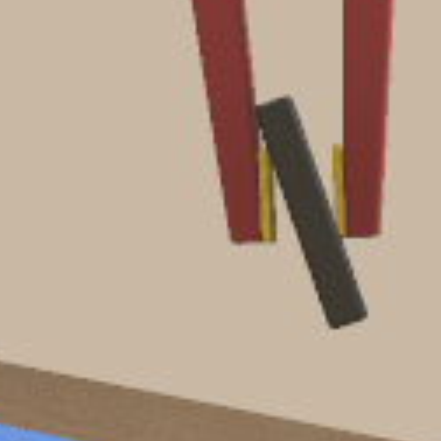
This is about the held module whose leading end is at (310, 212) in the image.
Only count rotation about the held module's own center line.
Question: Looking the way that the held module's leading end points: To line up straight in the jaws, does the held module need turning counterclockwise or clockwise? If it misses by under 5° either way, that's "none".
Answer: Counterclockwise

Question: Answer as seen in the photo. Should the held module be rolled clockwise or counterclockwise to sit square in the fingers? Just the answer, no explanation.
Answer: Clockwise
